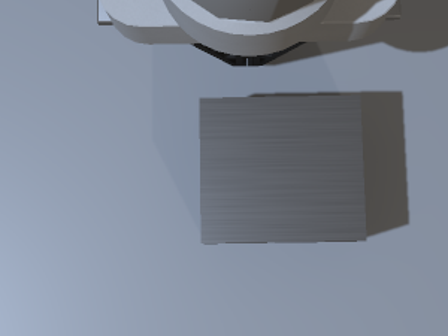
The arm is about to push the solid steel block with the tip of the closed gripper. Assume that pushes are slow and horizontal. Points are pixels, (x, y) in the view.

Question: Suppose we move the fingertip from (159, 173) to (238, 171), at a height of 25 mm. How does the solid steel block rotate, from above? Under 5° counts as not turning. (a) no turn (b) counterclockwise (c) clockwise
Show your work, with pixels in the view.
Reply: In the view, it goes mostly right.
The center of mass is at (279, 172).
The push's line passes through the center of mass.
Pushing right, through the center of mass, slides it with almost no turn.
Answer: a
